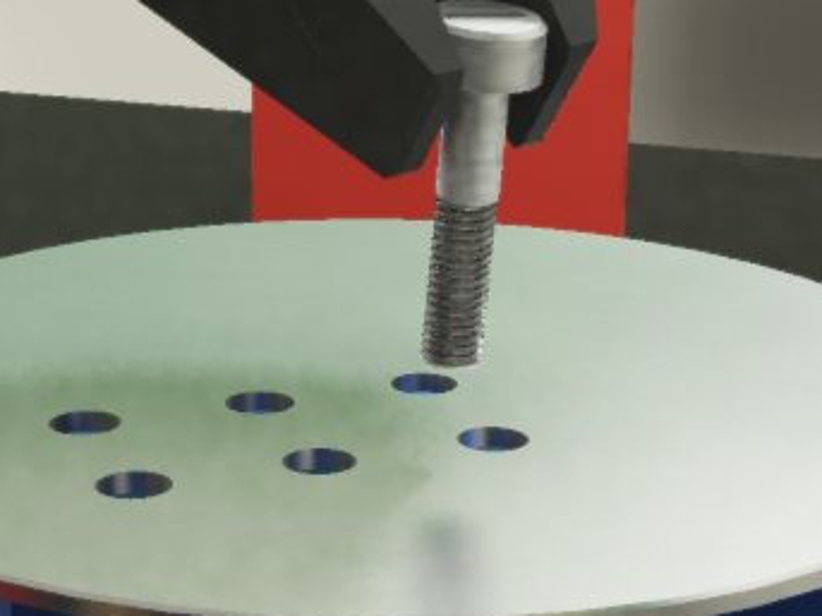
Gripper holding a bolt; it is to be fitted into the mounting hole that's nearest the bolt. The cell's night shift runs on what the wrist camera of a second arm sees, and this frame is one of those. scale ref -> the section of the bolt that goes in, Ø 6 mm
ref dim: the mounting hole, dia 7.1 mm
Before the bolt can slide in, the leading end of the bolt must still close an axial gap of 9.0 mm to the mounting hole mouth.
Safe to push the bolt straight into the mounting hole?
No. Swing the bolt's top 4° left and 6° away from the camera, pivoting on its bottom. Move the bolt 4.3 mm right and 2.5 mm away from the camera. Then slide it straight in.
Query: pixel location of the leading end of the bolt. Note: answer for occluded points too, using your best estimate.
(450, 358)
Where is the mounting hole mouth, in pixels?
(493, 439)
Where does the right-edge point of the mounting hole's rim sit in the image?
(529, 439)
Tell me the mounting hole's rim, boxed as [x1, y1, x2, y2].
[456, 426, 529, 451]
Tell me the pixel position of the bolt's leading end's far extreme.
(451, 346)
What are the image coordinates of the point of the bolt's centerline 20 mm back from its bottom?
(470, 159)
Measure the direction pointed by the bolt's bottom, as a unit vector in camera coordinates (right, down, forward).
[-0.11, 0.90, 0.41]
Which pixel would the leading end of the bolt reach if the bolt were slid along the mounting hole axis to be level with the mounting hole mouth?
(448, 447)
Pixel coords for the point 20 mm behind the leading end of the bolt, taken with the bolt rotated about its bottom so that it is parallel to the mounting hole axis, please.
(454, 152)
